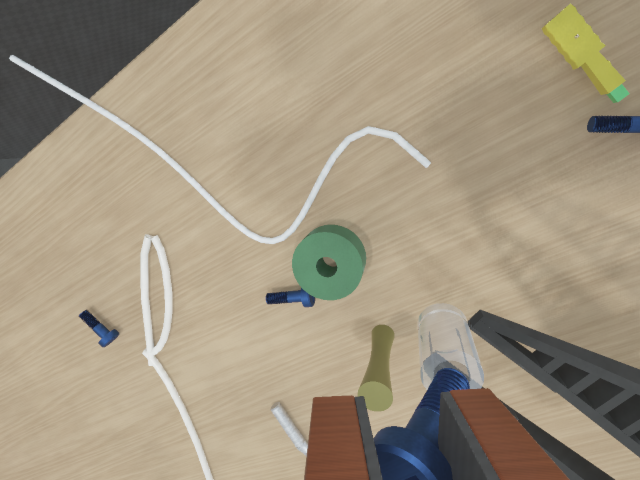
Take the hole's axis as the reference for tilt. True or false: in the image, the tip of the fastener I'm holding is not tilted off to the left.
True
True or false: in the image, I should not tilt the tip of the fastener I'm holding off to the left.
False
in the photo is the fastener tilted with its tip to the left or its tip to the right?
right
